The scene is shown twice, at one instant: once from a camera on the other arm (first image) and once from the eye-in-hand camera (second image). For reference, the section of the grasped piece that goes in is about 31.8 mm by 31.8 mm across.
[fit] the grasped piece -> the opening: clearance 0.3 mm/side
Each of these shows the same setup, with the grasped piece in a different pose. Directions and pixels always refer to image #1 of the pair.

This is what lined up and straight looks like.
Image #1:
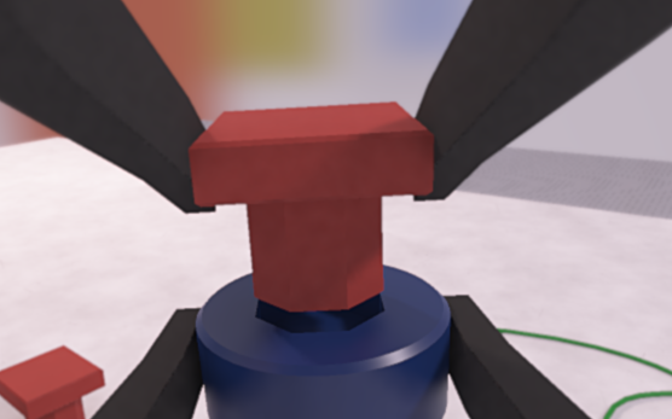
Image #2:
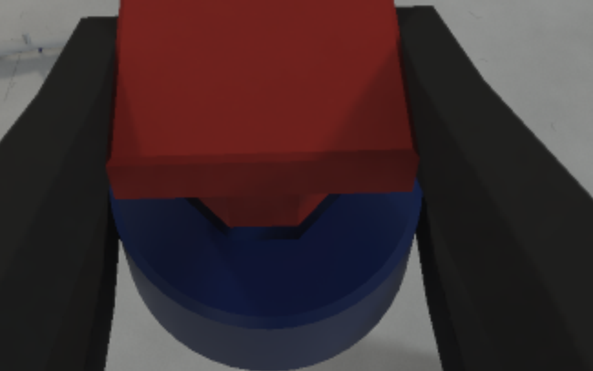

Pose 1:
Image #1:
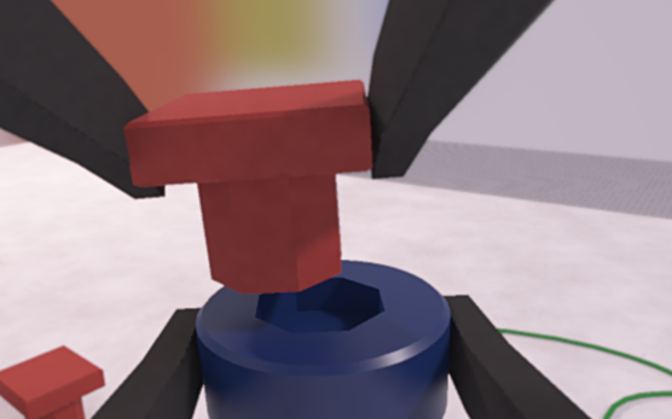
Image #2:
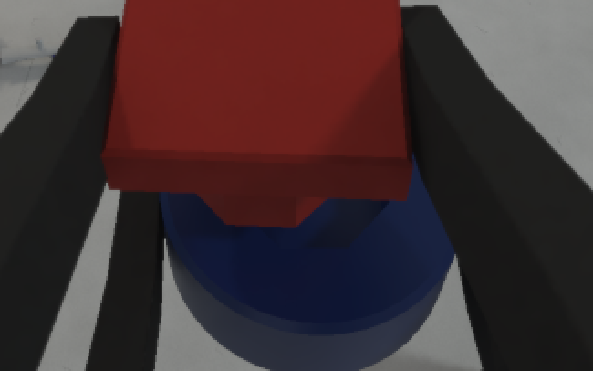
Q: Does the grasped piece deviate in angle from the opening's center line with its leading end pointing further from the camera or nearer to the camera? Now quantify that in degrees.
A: 0°
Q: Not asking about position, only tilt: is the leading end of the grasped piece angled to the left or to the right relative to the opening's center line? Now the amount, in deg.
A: Right, 2°
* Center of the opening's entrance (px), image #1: (319, 302)

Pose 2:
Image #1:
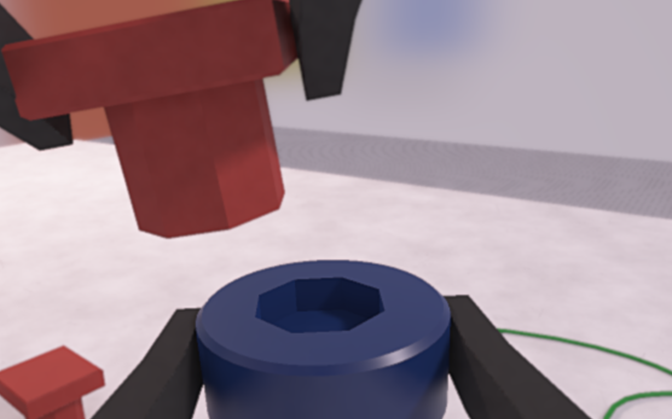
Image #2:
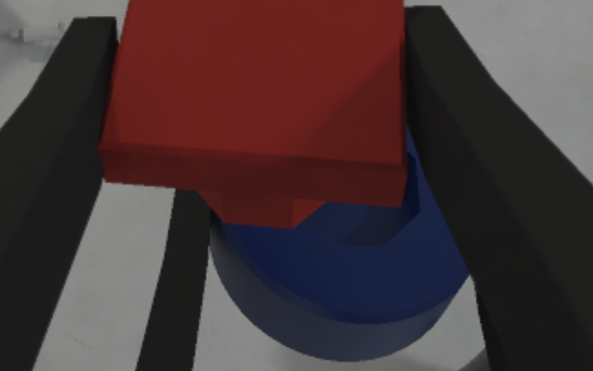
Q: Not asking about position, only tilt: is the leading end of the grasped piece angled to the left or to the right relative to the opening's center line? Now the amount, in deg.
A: Right, 7°
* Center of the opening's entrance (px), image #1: (319, 302)

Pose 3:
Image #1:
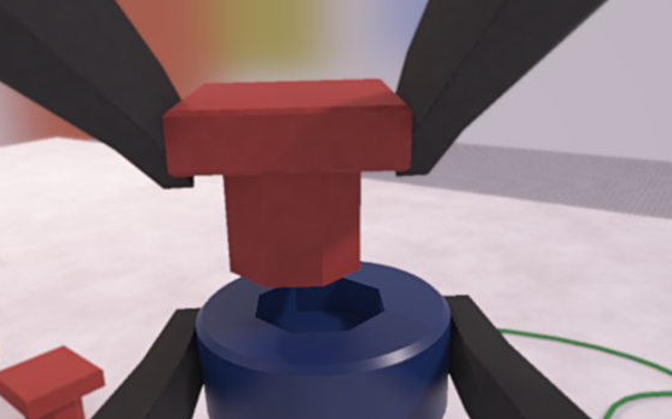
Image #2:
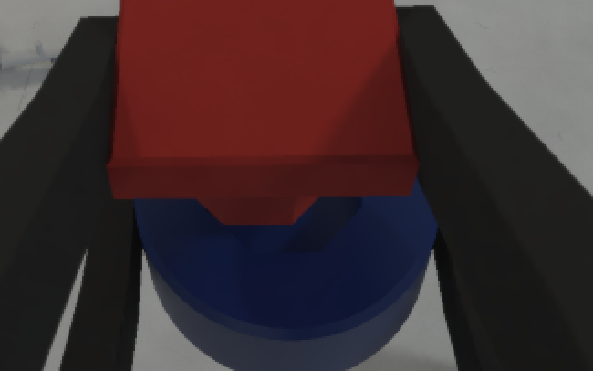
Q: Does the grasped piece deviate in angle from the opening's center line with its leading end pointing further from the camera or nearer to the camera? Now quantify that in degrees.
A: Further, 1°
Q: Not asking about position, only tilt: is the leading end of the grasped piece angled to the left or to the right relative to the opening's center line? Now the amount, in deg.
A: Left, 2°
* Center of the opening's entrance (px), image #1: (319, 302)
